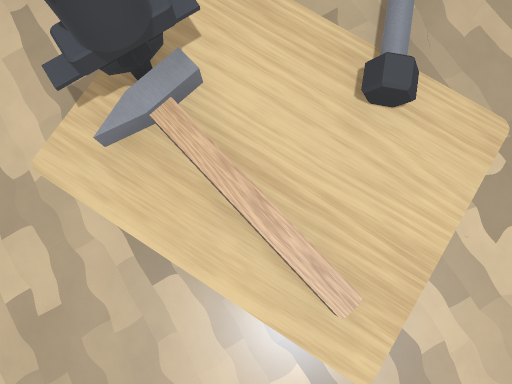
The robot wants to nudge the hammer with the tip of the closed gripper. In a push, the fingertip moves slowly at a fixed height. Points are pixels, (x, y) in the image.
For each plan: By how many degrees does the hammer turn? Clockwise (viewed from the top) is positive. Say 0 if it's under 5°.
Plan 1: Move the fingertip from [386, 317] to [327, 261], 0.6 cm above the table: 0
